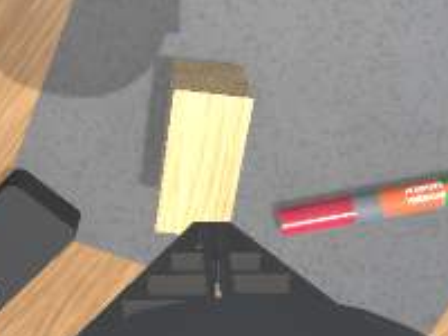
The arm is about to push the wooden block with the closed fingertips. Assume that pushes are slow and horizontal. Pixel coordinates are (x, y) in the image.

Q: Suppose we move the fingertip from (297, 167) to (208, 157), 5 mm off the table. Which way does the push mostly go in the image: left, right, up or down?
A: left

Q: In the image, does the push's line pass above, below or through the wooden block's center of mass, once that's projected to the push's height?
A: Below it

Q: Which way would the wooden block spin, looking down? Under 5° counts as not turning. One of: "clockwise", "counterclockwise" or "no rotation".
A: clockwise
